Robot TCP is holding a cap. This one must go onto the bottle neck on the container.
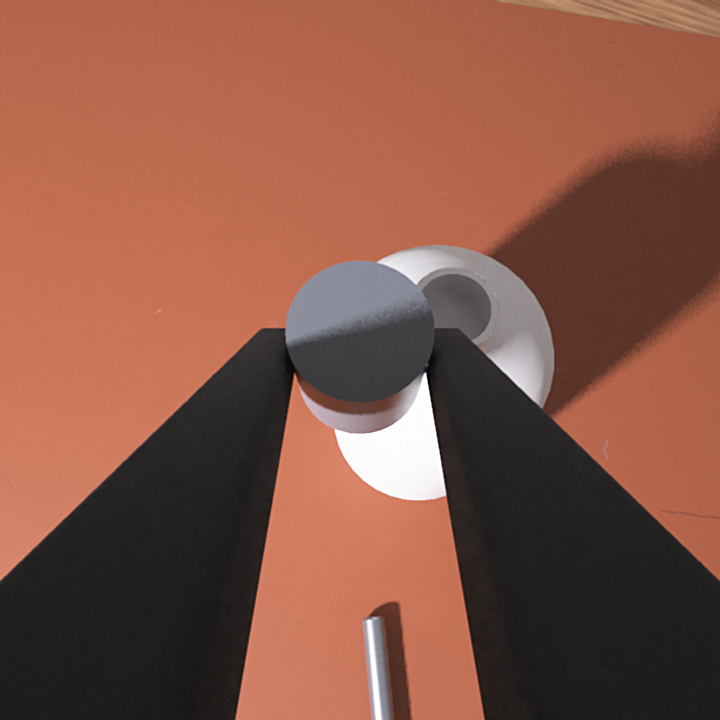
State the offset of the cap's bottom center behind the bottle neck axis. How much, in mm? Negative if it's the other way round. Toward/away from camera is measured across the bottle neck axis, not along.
-23

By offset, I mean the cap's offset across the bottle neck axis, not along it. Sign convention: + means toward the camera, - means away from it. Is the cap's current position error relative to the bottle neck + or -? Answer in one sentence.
The error is +.
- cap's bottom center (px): (359, 374)
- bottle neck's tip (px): (454, 308)
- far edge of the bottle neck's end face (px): (461, 268)
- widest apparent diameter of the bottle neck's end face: 88 px
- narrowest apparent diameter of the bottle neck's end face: 81 px
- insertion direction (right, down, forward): [0.00, 0.28, 0.96]
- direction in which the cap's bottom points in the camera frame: [0.00, 0.28, 0.96]
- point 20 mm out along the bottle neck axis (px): (465, 274)
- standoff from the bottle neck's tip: 15 mm
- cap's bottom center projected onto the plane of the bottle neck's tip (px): (359, 391)
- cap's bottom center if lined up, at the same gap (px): (462, 284)
